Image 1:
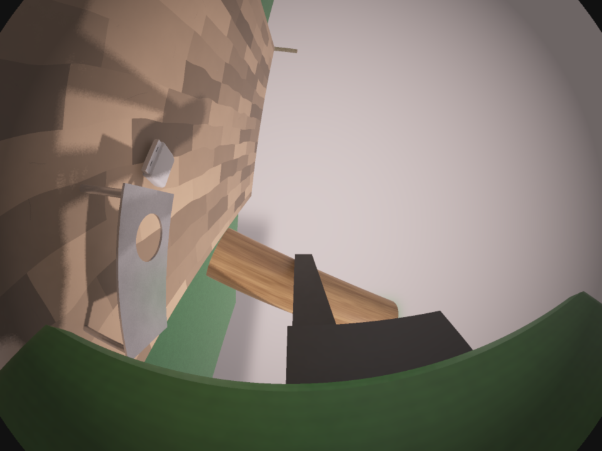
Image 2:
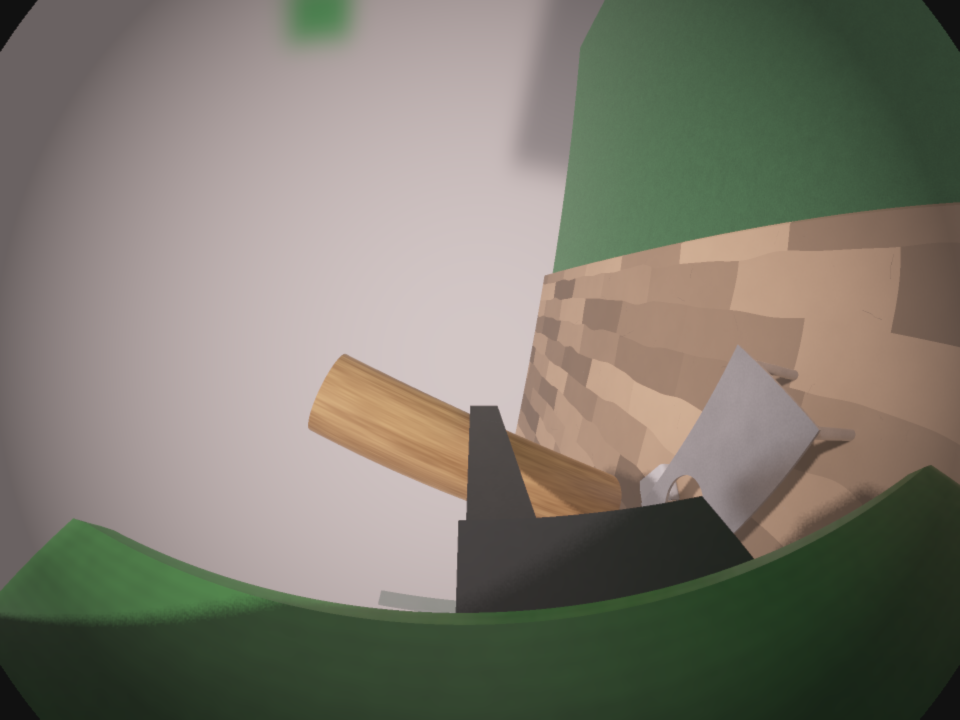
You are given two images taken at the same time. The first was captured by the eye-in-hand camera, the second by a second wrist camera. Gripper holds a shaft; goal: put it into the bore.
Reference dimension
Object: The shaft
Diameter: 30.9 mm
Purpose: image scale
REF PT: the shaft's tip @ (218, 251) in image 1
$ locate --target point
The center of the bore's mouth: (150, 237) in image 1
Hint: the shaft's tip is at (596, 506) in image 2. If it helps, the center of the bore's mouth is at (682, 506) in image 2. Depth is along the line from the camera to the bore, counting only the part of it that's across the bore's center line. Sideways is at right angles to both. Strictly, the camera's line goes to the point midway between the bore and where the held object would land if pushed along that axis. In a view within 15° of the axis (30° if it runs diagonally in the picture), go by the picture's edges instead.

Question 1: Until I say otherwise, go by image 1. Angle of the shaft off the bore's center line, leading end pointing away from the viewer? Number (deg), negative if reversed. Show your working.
If it were straight, the shaft would be seen about 74° from end-on
It's seen about 83° from end-on
Its tail end leans 83 - 74 = 9° away from the viewer, so its leading end points toward the viewer
=> -9
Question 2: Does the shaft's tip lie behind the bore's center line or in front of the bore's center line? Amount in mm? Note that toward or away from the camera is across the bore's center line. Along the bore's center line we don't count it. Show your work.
Image 1: leading end at (218, 251), bore at (150, 237)
Image 2: leading end at (596, 506), bore at (682, 506)
Let g be the gap along the axis, d the offset away from image 1's camera, and s the offset downward in image 1
s ≈ 0.1 mm
In image 1 it looks 40.2 mm out along the axis: 0.83 g + 0.55 d = 40.2
In image 2 it looks -0.1 mm across the axis (down is positive): -0.9 d - 0.43 s = -0.1
Solving: g = 48.4 mm, d = 0.1 mm
=> Behind, 0.1 mm
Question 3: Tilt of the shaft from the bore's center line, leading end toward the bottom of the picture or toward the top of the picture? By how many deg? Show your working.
Leading end at (218, 251)
50 mm back along its center line: (295, 287)
If it were straight, that would be at (303, 265)
The difference has a component of 23.6 px toward the bottom of the picture
At about 1.7 px/mm, that's 23.6 / 1.7 = 13.9 mm
Its tail end leans asin(13.9 / 50) = 16° that way, so its leading end points toward the top of the picture
=> Up, 16°
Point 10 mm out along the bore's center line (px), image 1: (162, 240)
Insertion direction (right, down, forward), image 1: [-0.99, -0.15, -0.07]
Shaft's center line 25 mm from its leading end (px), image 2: (550, 490)
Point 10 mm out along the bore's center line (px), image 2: (667, 506)
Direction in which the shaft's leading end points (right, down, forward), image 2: [0.89, 0.44, 0.15]
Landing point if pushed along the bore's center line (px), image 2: (682, 505)
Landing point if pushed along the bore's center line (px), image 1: (150, 238)
